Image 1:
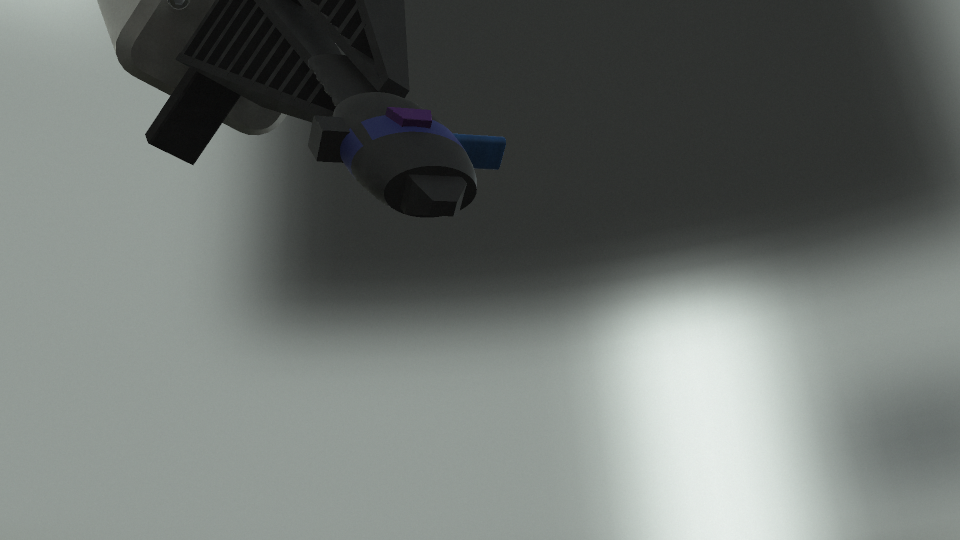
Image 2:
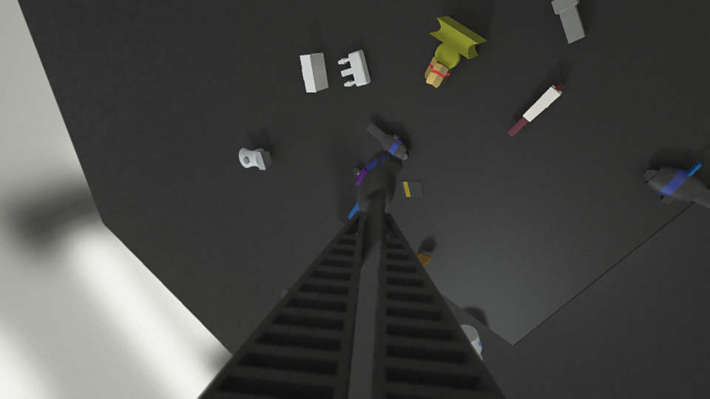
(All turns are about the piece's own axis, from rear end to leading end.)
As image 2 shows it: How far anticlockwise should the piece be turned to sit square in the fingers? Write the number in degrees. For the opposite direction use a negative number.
25
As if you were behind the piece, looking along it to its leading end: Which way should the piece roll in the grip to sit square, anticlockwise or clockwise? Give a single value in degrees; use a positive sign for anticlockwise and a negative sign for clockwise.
25
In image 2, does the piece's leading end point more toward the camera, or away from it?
away
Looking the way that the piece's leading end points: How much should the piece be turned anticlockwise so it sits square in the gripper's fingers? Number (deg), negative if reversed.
25
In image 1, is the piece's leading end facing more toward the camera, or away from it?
toward
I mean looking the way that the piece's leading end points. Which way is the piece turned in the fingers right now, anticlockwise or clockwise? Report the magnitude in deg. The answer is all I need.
25 degrees clockwise
